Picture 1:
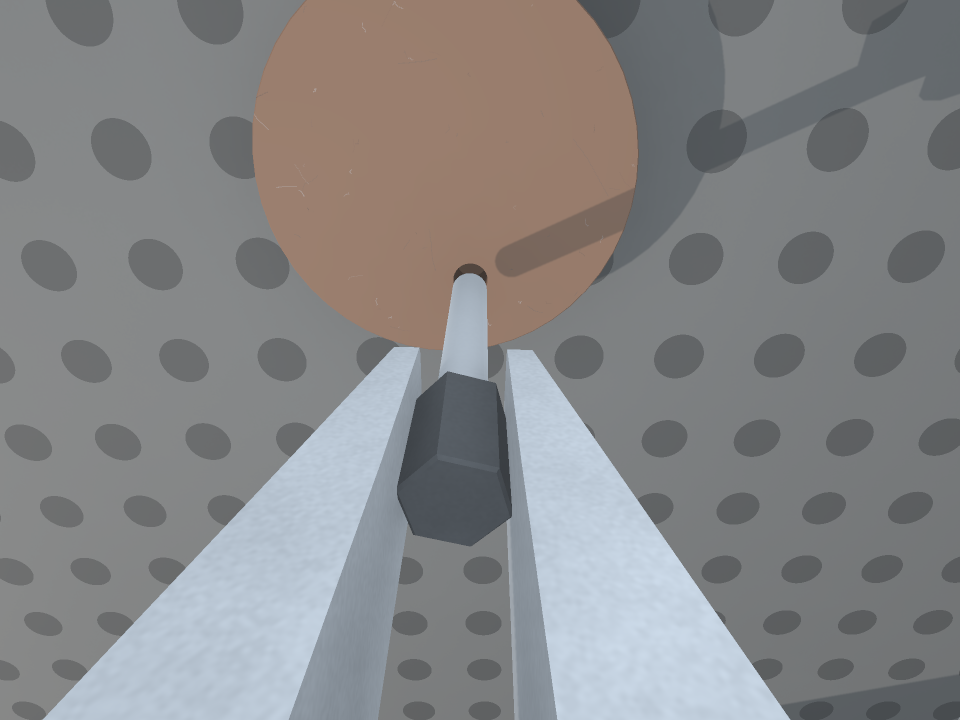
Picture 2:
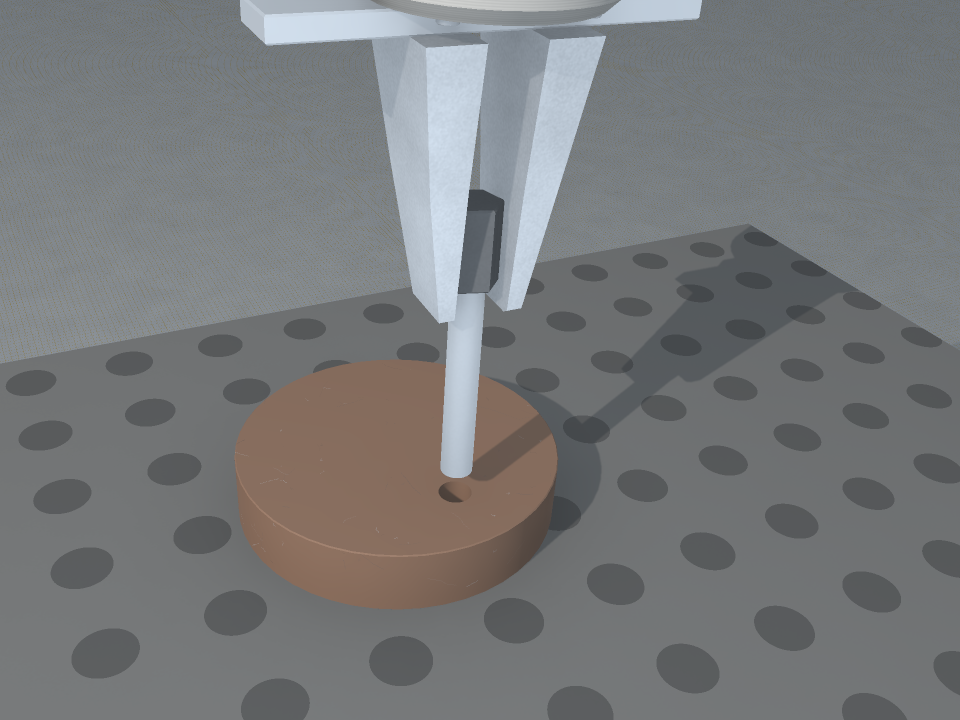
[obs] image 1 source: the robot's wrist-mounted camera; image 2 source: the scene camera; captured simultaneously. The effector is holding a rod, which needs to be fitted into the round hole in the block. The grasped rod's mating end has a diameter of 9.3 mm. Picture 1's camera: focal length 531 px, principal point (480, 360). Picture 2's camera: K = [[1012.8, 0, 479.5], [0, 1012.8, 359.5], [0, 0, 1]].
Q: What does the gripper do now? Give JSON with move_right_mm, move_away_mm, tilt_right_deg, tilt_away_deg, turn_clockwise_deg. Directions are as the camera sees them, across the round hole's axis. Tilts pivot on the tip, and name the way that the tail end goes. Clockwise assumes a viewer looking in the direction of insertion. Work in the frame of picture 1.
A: {"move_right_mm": 0.0, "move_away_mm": 0.2, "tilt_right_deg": 0, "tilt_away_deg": 0, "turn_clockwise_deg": 0}
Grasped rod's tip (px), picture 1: (469, 289)
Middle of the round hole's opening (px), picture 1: (470, 280)
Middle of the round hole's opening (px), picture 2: (455, 491)
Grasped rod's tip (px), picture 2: (456, 468)
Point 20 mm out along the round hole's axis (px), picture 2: (458, 437)
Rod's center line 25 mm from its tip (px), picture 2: (460, 397)
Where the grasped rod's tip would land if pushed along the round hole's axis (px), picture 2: (454, 491)
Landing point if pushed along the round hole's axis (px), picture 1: (470, 279)
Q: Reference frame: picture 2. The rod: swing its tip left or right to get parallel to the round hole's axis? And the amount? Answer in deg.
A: 0.0°
